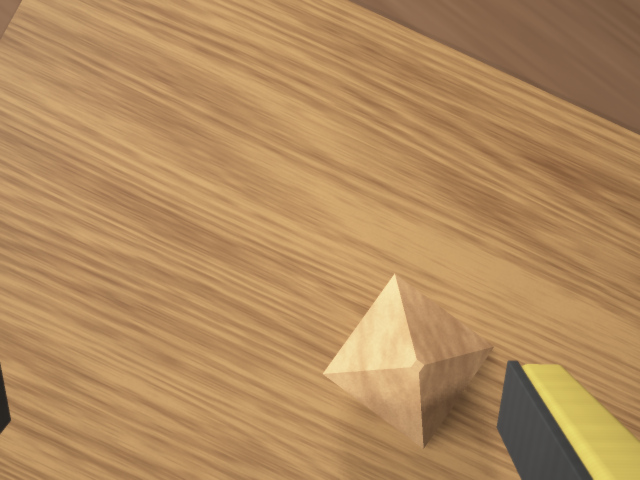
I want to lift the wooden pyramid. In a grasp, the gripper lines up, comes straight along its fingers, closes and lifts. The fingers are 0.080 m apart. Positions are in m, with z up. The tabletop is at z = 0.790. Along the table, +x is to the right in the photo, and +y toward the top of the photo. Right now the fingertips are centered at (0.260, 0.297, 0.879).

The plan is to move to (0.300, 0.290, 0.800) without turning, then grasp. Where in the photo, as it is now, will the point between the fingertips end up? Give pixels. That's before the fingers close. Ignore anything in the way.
(410, 366)

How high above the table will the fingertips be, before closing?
0.010 m

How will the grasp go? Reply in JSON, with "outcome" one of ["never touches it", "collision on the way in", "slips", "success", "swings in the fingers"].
{"outcome": "slips"}

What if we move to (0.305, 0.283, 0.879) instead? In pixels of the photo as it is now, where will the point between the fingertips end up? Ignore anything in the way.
(535, 476)

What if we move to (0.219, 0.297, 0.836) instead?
(103, 358)

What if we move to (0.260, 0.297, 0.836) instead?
(272, 357)
